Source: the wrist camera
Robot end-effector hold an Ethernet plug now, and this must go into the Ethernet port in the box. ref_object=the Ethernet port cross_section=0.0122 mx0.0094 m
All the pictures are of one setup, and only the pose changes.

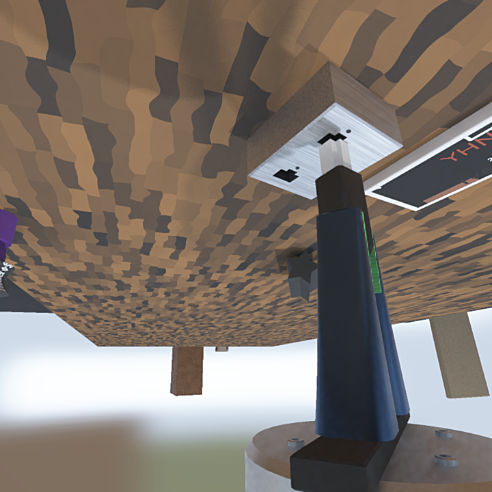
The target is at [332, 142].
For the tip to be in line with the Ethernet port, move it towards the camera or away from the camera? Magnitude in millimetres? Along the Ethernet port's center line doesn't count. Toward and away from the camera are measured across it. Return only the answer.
Away, 0.2 mm

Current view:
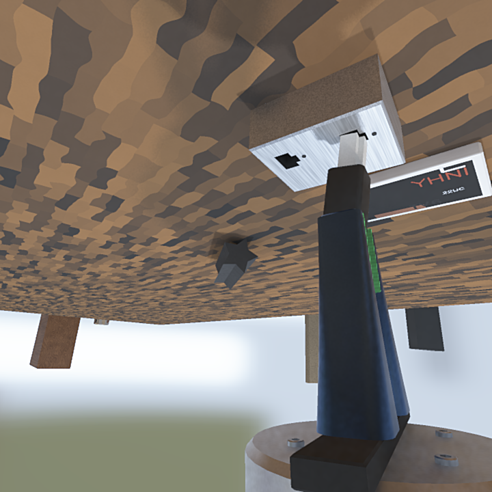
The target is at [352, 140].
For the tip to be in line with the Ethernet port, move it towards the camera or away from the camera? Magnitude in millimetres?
0.0 mm

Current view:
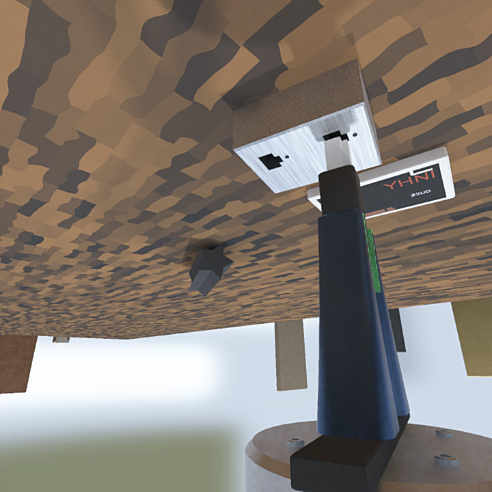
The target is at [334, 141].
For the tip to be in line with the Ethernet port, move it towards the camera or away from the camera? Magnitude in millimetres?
0.0 mm

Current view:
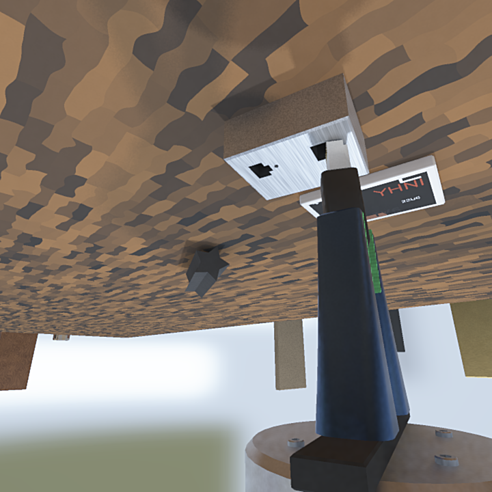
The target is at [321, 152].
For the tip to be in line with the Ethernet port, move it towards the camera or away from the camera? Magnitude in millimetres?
Away, 1.6 mm

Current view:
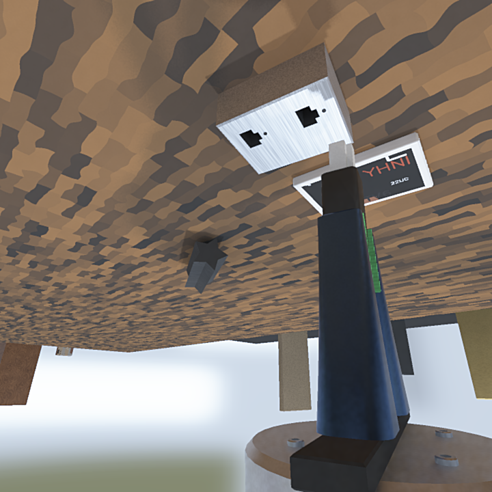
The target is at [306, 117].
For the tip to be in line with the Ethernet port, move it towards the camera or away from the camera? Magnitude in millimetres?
Away, 1.3 mm
